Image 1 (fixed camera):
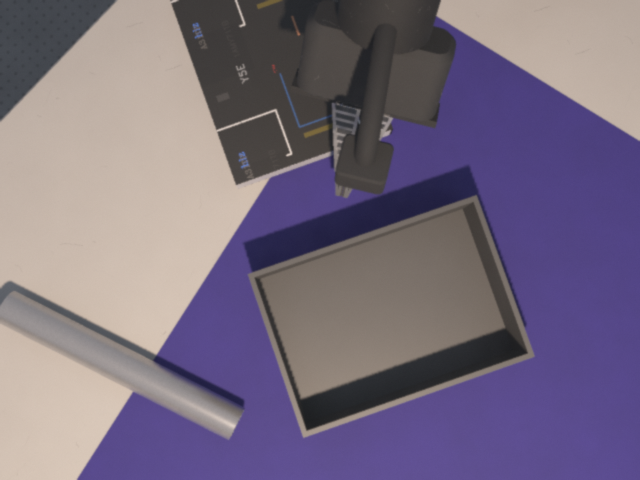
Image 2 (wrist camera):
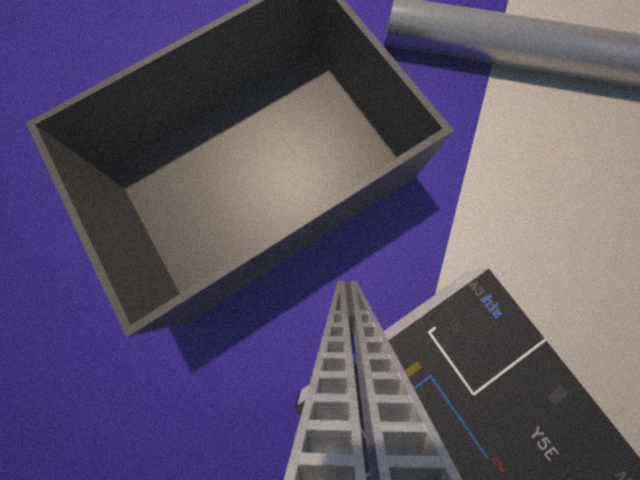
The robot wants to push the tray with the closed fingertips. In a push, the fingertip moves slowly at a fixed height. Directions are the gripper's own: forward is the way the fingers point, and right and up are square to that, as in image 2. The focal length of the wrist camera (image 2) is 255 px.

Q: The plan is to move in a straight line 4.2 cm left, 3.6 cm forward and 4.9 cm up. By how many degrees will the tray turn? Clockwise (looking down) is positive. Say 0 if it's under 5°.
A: 0

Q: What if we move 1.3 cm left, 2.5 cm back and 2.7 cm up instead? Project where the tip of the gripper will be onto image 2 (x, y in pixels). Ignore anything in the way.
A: (318, 271)

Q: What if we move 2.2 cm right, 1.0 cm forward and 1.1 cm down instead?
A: (385, 295)

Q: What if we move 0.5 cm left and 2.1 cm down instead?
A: (336, 321)

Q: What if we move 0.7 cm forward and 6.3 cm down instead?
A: (342, 363)

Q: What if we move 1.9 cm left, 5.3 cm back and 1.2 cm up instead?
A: (295, 364)

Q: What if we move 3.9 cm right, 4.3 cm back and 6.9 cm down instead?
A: (432, 468)

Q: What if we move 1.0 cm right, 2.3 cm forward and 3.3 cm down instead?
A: (358, 309)
